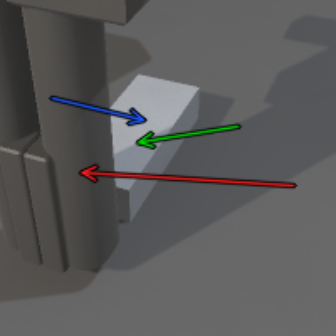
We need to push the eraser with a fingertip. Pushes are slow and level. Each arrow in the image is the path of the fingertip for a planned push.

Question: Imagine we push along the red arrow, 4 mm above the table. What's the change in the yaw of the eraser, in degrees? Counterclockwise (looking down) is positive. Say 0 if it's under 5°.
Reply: -51
